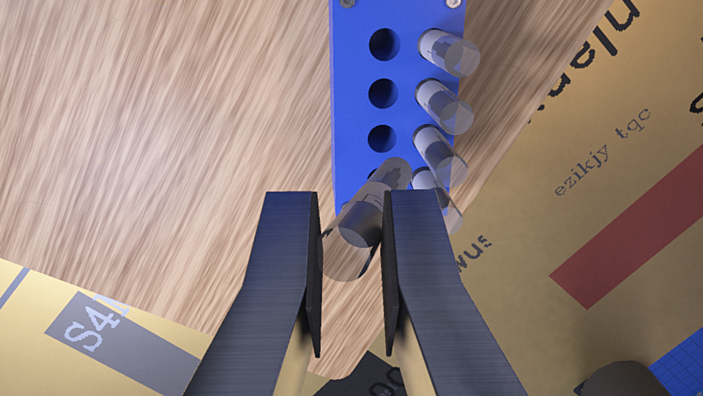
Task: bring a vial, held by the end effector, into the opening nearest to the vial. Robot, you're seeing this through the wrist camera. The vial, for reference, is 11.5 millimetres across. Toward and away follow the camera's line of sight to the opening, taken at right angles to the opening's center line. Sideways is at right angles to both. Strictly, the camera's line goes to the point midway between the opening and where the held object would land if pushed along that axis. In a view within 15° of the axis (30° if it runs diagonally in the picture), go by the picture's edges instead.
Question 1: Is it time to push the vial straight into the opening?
Not yet. Tilt the vial's rear end 12.6 deg right and 14.8 deg away from the camera, pivoting on its leading end. Shift the vial 1 mm away from the camera. Then guide it straight in.
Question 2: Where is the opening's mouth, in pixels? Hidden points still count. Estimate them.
(382, 138)
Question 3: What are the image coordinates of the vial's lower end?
(395, 172)
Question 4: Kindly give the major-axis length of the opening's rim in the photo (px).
30 px
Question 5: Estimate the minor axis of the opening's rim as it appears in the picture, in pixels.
28 px
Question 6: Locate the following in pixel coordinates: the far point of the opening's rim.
(387, 151)
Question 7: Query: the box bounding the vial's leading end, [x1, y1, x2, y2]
[381, 157, 410, 187]
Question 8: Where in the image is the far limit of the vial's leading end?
(401, 186)
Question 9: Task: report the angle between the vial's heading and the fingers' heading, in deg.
37.8 deg
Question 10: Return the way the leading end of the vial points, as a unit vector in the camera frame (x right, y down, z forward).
[0.22, -0.26, 0.94]
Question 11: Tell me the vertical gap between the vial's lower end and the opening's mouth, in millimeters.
41 mm
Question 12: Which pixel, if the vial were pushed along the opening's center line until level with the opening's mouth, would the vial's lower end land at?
(380, 137)
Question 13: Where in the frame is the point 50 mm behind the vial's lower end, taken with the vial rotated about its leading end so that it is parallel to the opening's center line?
(428, 245)
